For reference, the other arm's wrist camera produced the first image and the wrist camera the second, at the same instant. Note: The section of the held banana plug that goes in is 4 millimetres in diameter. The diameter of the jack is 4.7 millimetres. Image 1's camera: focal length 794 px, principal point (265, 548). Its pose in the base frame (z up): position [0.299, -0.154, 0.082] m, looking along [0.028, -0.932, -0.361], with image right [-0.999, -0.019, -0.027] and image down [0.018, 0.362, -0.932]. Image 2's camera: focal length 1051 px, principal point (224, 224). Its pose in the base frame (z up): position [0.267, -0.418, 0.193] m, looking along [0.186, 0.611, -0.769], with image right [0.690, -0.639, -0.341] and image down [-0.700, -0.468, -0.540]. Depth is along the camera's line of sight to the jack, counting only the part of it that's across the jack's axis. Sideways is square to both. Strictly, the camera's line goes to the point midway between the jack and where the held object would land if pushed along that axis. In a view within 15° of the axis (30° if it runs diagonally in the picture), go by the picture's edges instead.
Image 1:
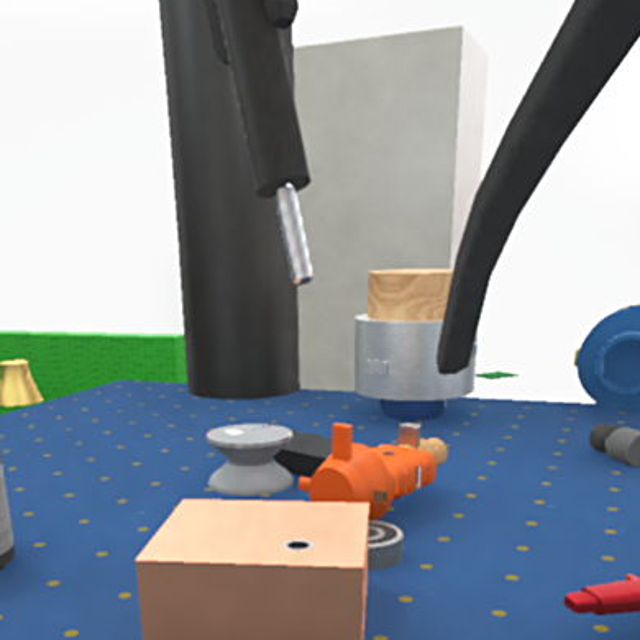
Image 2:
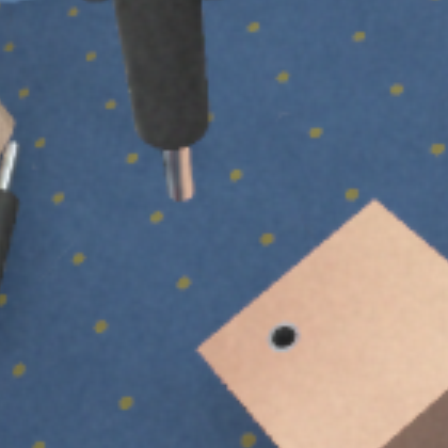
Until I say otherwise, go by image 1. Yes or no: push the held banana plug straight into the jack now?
No. Swing the held banana plug's top 11 degrees to the right and 14 degrees nearer to the camera, pivoting on its lower end. Move the held banana plug 2 mm to the left and 2 mm nearer to the camera. Then slide it straight in.
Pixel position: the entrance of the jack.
(298, 545)
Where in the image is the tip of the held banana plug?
(303, 283)
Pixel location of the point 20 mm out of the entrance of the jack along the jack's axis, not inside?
(296, 454)
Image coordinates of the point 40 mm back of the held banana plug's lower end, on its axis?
(258, 66)
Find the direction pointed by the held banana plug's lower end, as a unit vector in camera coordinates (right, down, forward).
[0.21, 0.97, 0.11]
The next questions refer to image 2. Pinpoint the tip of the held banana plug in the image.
(180, 192)
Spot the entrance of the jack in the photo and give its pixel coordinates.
(283, 337)
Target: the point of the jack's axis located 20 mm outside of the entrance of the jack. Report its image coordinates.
(250, 285)
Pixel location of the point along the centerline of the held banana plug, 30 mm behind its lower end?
(165, 62)
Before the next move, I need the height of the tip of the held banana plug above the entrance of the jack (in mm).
53 mm
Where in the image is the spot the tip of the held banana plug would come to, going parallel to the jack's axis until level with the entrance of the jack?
(284, 348)
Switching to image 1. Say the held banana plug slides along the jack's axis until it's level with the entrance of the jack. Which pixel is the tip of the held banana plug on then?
(305, 542)
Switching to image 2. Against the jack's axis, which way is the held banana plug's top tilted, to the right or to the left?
Right
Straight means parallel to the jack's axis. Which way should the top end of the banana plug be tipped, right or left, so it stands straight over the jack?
It should be tipped left.
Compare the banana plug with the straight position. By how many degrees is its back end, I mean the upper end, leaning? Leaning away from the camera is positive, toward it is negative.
-11°
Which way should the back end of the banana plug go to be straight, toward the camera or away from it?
Away from the camera, by 11°.
